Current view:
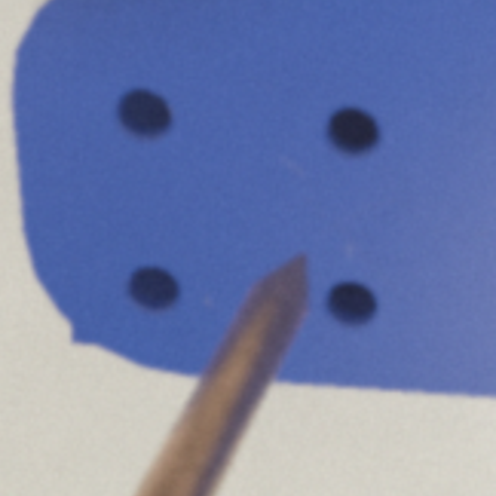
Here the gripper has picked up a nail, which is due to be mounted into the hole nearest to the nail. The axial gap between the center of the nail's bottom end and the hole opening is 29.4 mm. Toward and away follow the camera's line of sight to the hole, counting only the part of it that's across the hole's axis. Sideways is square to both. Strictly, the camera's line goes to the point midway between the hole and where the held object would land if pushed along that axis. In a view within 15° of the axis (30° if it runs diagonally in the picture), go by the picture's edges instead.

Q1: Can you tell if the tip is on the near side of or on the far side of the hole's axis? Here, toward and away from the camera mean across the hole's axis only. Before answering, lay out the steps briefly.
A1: Tip at (302, 256), hole at (351, 132)
Gap along the axis ≈ 29.4 mm
Pushed straight in, it lands at (370, 127)
Its miss has a component of 12.7 px to the near side
Scale that way ≈ 7.68 px/mm
Offset = 12.7 / 7.68 = 1.7 mm
Answer: Near side

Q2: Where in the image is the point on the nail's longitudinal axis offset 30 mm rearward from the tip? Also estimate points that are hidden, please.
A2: (203, 443)

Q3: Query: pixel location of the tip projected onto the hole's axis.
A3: (280, 262)

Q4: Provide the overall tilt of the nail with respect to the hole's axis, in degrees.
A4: 1 deg
